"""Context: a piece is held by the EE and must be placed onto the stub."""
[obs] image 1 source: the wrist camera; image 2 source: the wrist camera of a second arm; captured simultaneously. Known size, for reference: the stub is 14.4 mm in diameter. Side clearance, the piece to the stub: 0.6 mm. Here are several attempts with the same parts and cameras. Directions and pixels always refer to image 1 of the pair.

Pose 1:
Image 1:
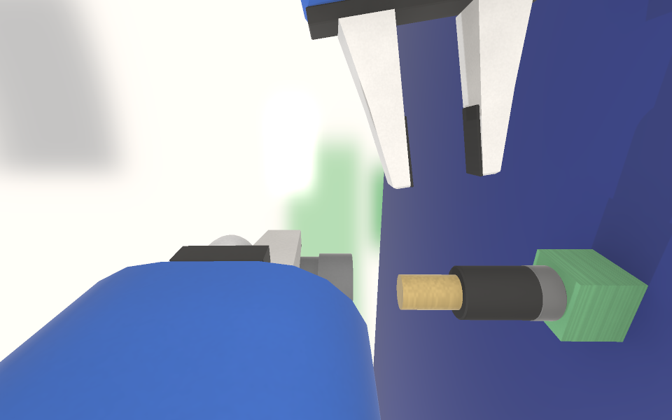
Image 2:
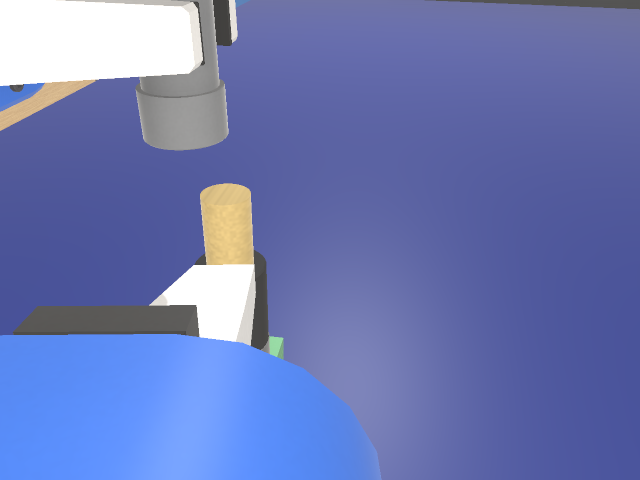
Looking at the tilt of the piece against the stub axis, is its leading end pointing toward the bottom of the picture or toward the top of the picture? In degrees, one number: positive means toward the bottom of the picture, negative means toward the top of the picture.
0

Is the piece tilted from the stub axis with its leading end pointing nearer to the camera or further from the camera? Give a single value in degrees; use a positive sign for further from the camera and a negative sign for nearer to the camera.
+1

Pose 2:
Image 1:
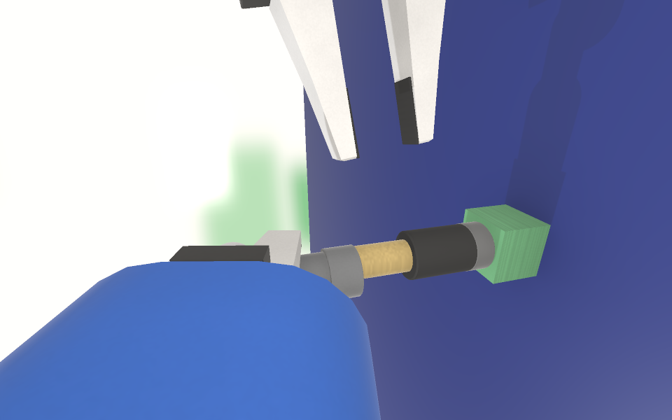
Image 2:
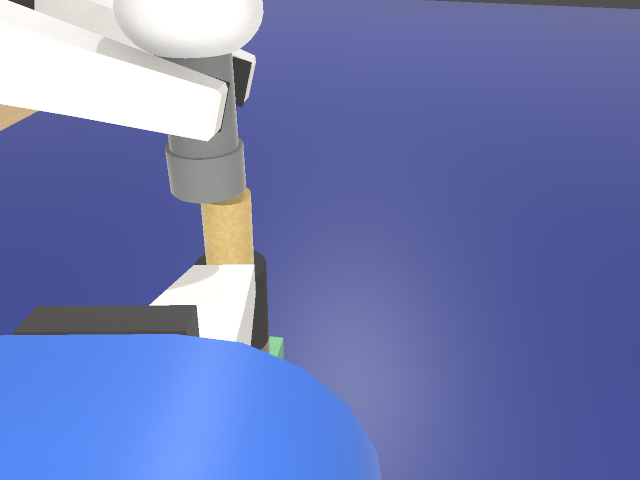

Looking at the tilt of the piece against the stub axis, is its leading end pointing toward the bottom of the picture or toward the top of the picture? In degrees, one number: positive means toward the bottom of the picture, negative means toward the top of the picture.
0

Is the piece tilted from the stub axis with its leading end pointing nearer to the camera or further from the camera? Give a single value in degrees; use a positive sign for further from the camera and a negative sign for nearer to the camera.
+1

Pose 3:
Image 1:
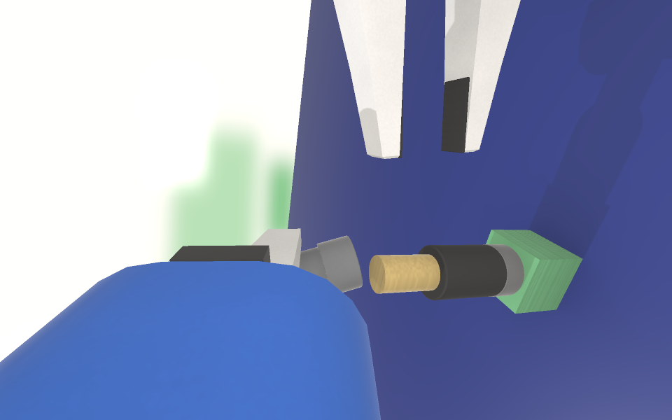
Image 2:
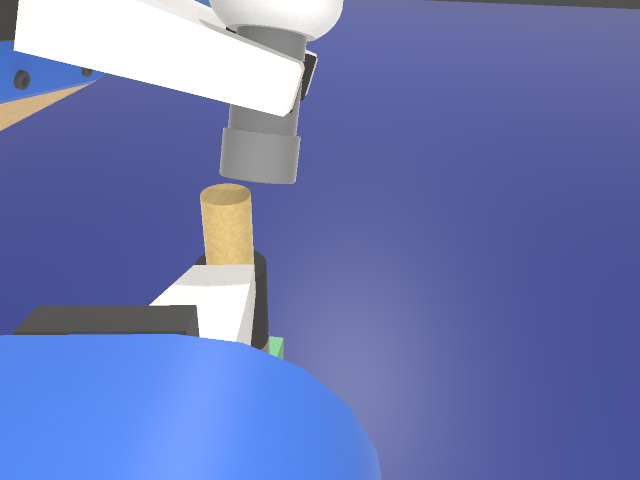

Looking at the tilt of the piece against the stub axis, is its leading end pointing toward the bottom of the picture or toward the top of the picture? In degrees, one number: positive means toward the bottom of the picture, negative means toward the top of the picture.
-14

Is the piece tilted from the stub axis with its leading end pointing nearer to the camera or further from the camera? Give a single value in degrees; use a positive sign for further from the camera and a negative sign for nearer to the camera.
-13

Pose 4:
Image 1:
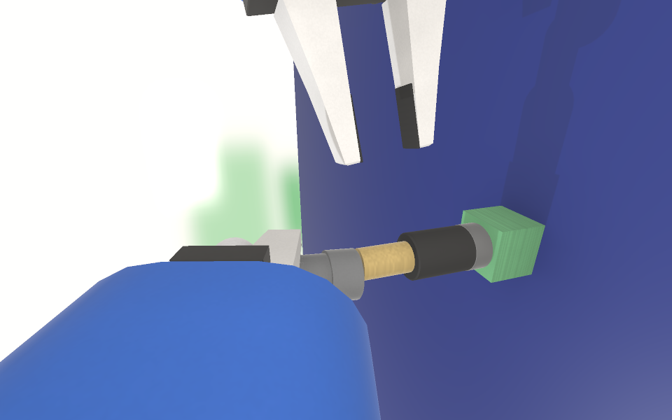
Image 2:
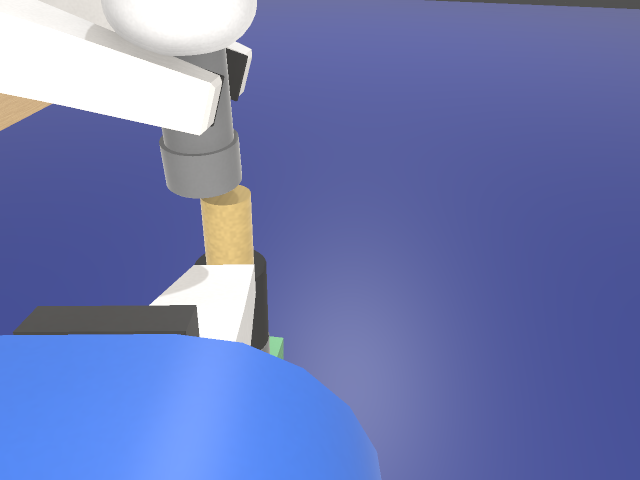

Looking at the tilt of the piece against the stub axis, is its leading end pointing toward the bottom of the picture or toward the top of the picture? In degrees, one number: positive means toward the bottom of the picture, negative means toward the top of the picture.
+4

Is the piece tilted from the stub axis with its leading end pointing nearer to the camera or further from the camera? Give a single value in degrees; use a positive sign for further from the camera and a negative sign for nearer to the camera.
+3

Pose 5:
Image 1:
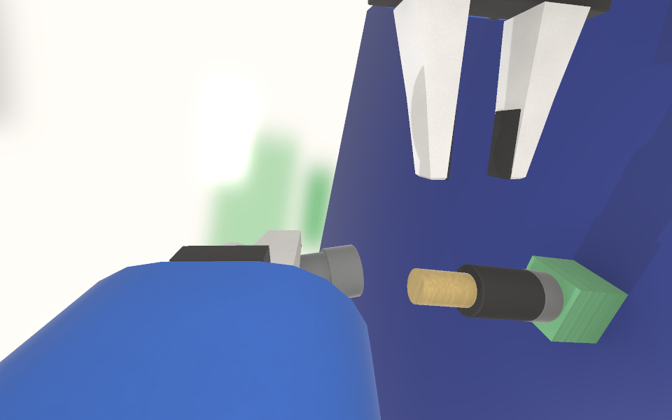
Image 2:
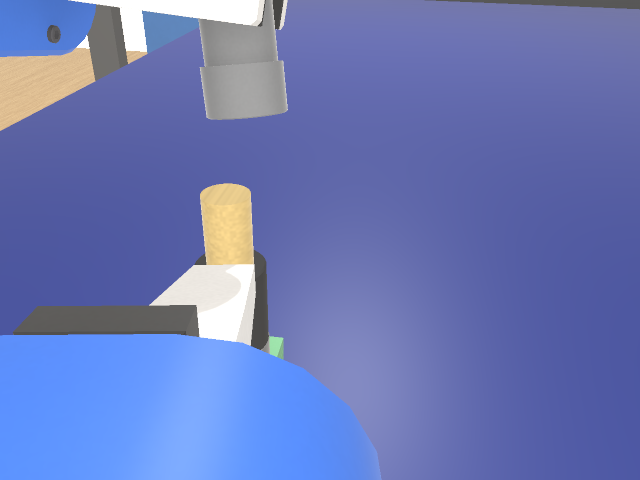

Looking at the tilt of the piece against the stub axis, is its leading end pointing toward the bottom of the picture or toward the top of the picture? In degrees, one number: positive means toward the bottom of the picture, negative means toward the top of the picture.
-13

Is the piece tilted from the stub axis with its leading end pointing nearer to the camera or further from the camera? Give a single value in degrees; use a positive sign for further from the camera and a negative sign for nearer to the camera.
0
